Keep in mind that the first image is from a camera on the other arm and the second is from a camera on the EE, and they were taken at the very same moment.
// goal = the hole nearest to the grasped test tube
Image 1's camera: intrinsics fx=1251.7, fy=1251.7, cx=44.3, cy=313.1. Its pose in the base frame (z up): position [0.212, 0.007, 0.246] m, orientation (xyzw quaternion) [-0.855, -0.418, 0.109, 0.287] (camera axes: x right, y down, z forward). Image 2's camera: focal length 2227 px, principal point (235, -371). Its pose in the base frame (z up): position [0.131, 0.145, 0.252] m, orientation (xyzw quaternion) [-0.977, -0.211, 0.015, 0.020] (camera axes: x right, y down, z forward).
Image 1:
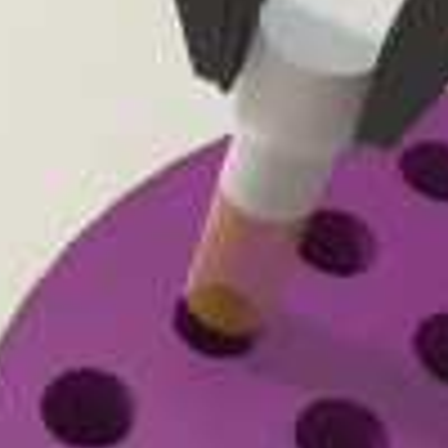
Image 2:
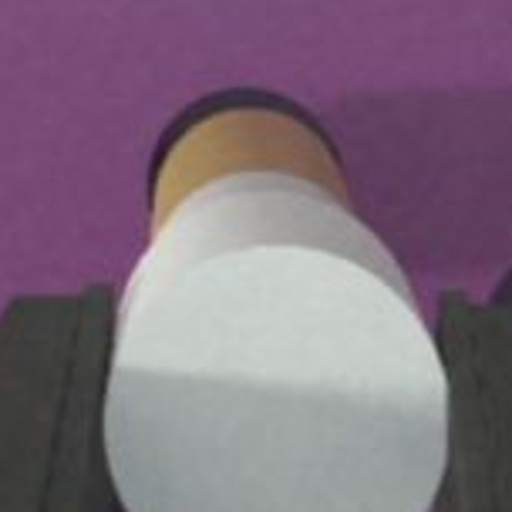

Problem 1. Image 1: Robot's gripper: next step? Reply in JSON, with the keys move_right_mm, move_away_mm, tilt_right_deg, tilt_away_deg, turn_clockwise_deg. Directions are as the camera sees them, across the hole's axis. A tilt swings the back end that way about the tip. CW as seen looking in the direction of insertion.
{"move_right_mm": -0.5, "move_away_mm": 0.0, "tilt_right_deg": -2, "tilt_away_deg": -1, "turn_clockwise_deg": 0}
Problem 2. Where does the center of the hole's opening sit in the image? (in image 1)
(218, 320)
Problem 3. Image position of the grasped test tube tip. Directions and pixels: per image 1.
(227, 300)
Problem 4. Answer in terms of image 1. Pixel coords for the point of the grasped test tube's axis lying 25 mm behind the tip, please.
(264, 199)
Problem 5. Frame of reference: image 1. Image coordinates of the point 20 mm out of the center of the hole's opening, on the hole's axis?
(240, 245)
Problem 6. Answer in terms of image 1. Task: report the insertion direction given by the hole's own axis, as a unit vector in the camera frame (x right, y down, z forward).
[-0.05, 0.58, 0.81]
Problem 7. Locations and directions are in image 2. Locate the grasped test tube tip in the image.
(249, 202)
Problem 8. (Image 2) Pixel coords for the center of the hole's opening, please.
(245, 186)
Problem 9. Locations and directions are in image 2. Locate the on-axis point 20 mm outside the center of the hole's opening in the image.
(239, 246)
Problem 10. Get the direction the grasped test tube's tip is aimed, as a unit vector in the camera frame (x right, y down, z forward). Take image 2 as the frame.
[-0.02, 0.07, 1.00]
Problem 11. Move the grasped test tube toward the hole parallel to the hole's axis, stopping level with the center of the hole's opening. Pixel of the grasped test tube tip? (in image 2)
(250, 186)
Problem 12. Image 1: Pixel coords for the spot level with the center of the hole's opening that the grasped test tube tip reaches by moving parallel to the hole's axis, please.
(221, 321)
